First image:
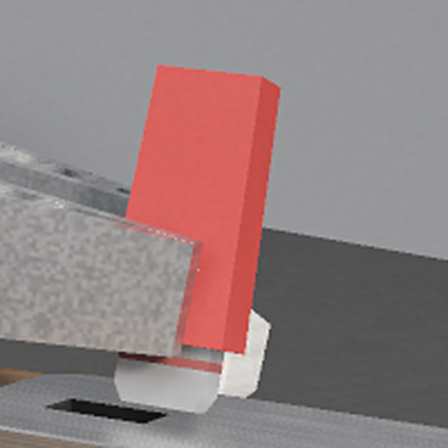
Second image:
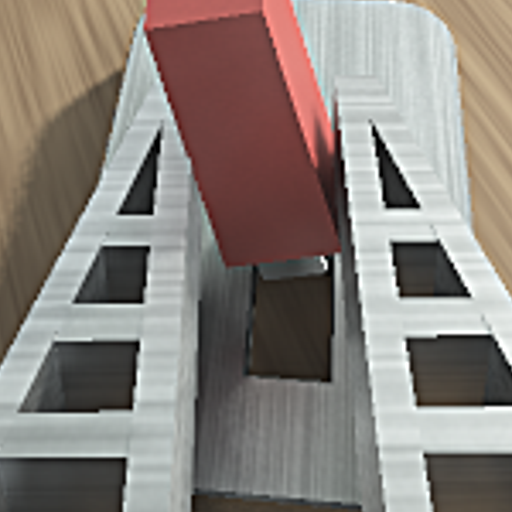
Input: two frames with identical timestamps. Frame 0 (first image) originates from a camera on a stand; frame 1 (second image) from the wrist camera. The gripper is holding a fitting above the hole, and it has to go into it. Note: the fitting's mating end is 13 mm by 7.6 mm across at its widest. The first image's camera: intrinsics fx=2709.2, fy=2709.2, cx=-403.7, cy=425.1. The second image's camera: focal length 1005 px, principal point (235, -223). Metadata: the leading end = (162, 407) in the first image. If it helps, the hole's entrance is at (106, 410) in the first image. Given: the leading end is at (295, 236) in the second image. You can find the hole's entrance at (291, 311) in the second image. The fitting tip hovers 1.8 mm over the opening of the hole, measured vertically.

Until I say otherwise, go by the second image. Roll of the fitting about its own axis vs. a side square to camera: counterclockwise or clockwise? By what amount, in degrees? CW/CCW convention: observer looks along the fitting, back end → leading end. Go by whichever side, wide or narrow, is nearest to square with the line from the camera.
Clockwise, 14.5 degrees
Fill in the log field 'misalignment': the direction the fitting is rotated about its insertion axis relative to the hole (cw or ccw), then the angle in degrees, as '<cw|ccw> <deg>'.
ccw 5.6
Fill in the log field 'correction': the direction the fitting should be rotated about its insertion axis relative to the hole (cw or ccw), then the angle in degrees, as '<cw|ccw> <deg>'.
cw 5.6
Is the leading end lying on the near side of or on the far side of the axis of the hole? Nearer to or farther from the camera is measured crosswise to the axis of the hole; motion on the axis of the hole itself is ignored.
Far side
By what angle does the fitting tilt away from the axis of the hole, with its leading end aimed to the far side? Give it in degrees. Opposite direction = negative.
-1.4
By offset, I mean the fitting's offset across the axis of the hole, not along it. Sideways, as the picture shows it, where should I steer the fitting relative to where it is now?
Further left
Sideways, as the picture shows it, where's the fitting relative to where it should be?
Too far right
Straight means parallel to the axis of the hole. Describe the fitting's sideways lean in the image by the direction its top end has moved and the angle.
Left, 10.4°
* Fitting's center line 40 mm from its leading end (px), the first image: (210, 127)
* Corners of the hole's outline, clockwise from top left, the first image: (45, 407), (72, 399), (167, 414), (142, 423)
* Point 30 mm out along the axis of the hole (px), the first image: (125, 203)
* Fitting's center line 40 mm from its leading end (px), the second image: (221, 15)
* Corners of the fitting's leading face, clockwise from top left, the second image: (270, 202), (317, 196), (322, 273), (272, 279)
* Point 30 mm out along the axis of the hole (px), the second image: (287, 159)
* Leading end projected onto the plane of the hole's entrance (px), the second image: (296, 245)
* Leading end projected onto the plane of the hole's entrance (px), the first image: (161, 419)
